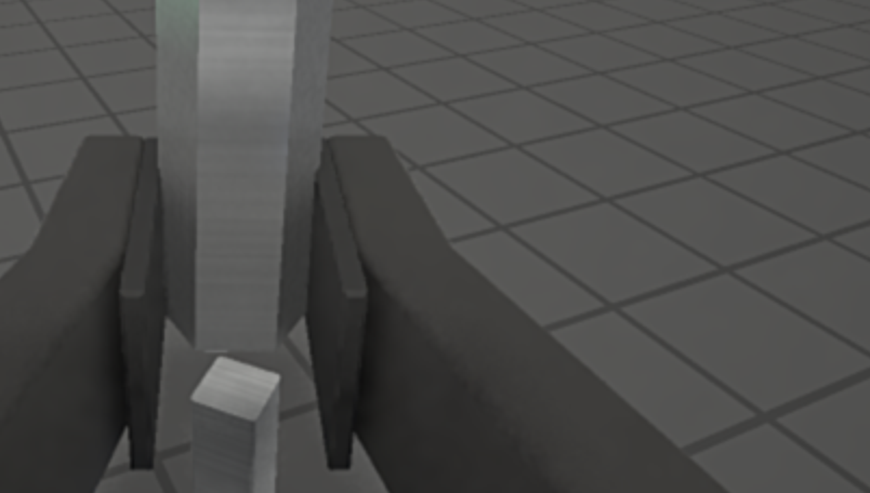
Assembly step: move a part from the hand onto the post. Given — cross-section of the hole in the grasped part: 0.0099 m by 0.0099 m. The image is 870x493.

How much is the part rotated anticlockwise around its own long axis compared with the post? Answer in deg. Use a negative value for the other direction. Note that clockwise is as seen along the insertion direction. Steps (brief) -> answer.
Across its bottom, its midline runs from (164, 309) to (303, 311)
Matched to the post, that would run from (172, 292) to (299, 330)
So it's rolled about 25° anticlockwise
So: 25
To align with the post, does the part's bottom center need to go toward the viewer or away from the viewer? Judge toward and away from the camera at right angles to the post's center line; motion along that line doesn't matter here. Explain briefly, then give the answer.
Bottom at (233, 310), post at (236, 387)
Gap along the axis ≈ 11.8 mm
Pushed straight on, it lands at (232, 379)
Its miss has a component of 7.3 px away from the viewer
Scale that way ≈ 5.14 px/mm
Offset = 7.3 / 5.14 = 1.4 mm
So: toward
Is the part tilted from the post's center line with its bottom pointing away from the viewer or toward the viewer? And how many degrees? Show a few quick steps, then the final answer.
If it were straight, the part would be seen about 52° from end-on
It's seen about 53° from end-on
Its back end leans 53 - 52 = 1° away from the viewer, so its bottom points toward the viewer
So: toward, 1 deg
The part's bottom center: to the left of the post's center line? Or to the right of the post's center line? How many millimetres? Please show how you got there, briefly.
Bottom at (233, 310), post at (236, 387)
Gap along the axis ≈ 11.8 mm
Pushed straight on, it lands at (232, 379)
Its miss has a component of 3.5 px to the left
Scale that way ≈ 7.3 px/mm
Offset = 3.5 / 7.3 = 0.5 mm
So: left, 0.5 mm
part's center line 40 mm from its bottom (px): (243, 16)
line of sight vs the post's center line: 47 deg
